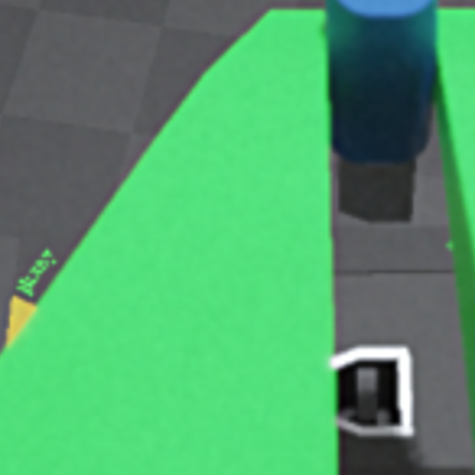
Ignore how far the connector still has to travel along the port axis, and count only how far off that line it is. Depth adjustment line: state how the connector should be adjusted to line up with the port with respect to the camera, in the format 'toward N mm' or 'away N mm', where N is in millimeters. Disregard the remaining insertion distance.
toward 1.2 mm
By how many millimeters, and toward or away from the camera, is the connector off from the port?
1.2 mm away from the camera.
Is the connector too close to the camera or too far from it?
Too far
